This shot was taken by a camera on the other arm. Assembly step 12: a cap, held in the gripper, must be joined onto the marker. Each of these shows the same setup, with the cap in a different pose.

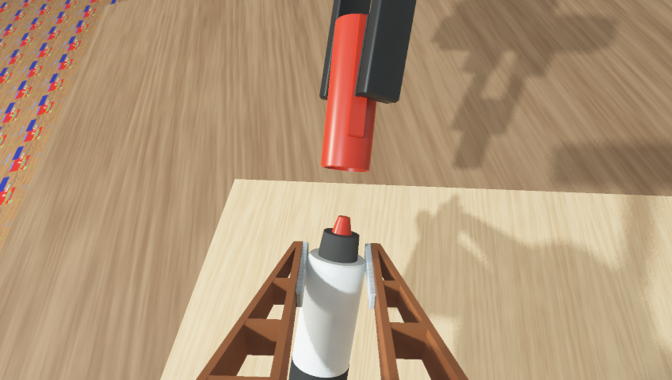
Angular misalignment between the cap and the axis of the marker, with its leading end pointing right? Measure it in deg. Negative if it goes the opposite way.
3

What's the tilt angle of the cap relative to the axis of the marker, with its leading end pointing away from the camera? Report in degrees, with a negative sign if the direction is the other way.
-8

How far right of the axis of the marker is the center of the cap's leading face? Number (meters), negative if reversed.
-0.0025

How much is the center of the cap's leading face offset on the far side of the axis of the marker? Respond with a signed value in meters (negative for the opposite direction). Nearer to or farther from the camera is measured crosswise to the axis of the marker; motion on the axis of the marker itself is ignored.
-0.0014

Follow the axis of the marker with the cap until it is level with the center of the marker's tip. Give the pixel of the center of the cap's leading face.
(337, 216)

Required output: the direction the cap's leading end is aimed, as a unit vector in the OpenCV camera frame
[-0.10, 0.99, -0.02]

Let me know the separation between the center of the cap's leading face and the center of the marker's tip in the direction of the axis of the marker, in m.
0.0175 m

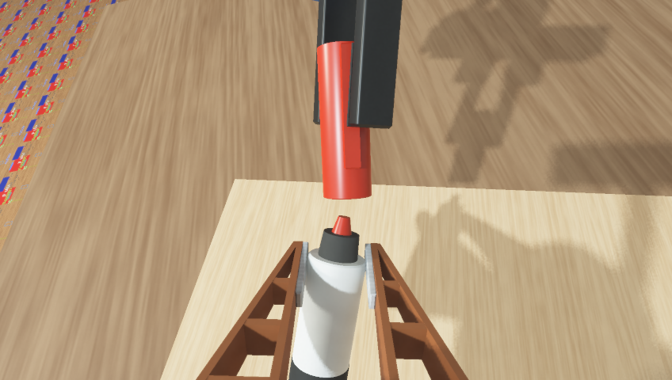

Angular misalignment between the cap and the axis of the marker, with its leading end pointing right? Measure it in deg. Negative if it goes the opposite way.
11

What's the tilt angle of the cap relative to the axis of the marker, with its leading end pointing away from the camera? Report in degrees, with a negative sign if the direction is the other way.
0

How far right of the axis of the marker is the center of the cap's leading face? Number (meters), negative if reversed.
0.0000

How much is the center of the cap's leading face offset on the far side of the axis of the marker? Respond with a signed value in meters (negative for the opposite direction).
-0.0002

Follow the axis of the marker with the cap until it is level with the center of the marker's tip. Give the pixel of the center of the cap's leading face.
(344, 216)

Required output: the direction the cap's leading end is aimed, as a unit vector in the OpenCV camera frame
[0.04, 0.99, 0.10]

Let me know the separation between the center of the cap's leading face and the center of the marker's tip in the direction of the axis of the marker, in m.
0.0078 m

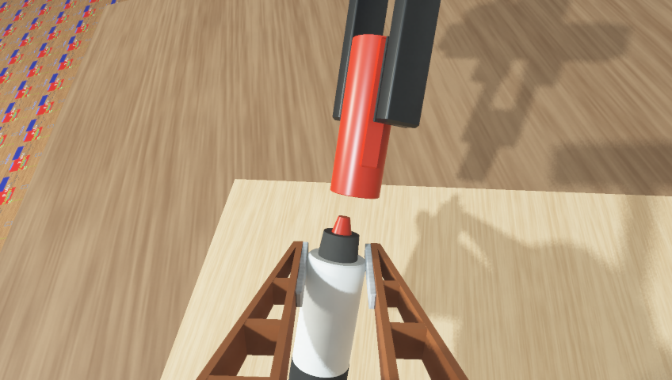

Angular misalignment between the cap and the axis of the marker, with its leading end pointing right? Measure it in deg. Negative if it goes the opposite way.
0

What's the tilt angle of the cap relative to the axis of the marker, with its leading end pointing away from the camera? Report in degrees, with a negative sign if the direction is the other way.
0

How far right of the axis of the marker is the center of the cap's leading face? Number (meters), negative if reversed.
0.0023

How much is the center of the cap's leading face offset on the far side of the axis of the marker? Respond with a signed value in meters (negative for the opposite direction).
-0.0035

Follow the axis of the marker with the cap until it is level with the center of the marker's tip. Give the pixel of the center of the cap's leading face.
(350, 219)

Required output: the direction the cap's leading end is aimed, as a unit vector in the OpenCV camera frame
[-0.15, 0.98, 0.11]

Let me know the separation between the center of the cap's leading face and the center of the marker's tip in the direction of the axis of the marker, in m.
0.0094 m

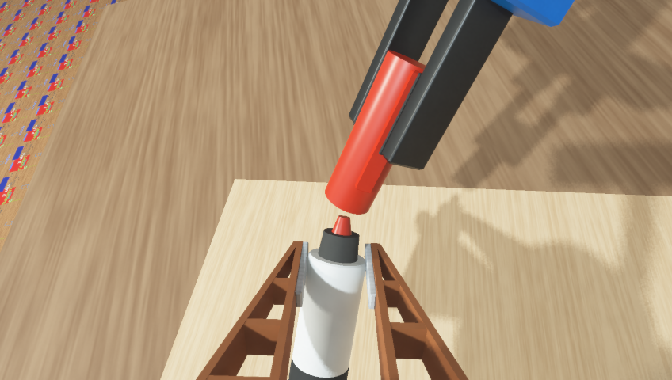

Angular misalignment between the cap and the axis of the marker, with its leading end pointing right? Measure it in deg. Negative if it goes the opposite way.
-15

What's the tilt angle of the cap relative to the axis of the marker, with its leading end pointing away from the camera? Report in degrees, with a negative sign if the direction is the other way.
20

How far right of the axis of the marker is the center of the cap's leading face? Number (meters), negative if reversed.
-0.0001

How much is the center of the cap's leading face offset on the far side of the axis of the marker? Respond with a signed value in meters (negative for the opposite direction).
0.0000

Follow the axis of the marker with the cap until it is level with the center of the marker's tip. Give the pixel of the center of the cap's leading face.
(344, 216)

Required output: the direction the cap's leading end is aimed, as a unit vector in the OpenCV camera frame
[-0.38, 0.82, 0.44]

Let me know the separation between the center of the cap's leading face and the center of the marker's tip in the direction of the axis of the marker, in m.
0.0064 m

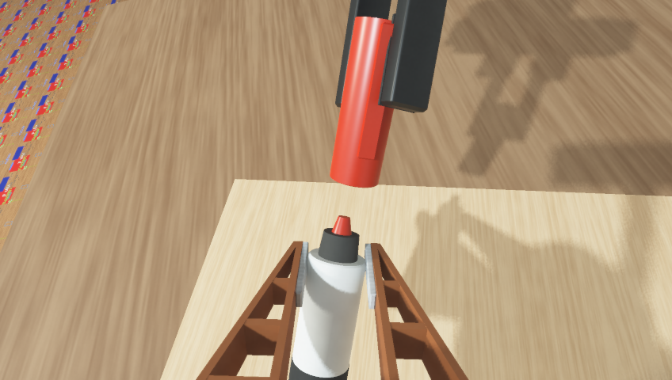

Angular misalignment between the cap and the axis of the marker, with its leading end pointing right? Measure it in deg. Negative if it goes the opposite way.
-1

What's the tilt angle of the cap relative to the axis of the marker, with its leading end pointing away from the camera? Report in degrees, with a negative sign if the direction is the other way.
12

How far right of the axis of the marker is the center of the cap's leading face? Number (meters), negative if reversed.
0.0012

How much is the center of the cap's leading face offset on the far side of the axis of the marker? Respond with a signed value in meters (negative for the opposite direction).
-0.0021

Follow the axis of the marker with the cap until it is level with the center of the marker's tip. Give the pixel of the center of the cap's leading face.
(347, 218)

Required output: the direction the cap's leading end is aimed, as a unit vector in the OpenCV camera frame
[-0.16, 0.94, 0.31]

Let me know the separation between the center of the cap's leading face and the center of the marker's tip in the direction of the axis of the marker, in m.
0.0144 m

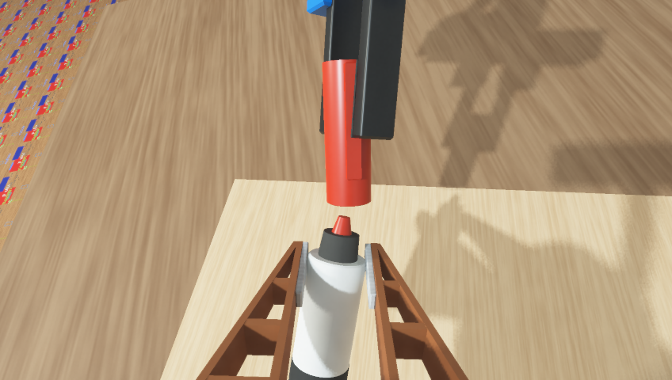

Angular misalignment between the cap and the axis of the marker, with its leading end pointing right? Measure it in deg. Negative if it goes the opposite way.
10

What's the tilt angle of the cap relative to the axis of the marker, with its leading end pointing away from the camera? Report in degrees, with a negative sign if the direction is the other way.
6

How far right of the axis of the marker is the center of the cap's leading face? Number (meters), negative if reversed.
0.0008

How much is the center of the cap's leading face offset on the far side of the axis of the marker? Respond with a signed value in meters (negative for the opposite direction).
0.0112

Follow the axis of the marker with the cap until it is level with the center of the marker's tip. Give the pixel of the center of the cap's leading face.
(347, 212)

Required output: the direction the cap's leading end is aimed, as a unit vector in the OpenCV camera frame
[0.03, 0.98, 0.21]

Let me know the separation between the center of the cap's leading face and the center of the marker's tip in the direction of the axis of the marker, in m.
0.0045 m

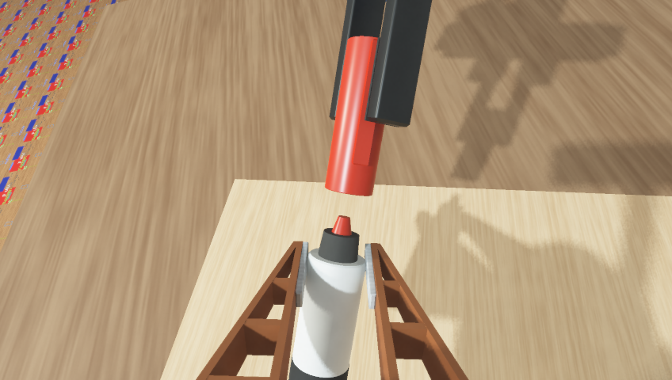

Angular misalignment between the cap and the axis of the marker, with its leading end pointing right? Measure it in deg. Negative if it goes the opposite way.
0

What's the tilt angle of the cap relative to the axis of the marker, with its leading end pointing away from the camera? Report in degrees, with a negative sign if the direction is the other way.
0

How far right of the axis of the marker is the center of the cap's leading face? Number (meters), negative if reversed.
0.0000

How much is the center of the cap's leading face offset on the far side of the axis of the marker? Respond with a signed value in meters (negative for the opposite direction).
0.0000

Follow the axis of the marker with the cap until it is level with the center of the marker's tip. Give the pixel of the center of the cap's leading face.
(344, 216)

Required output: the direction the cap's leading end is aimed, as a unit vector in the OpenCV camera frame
[-0.16, 0.98, 0.11]

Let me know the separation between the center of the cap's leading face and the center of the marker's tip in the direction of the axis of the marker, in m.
0.0096 m
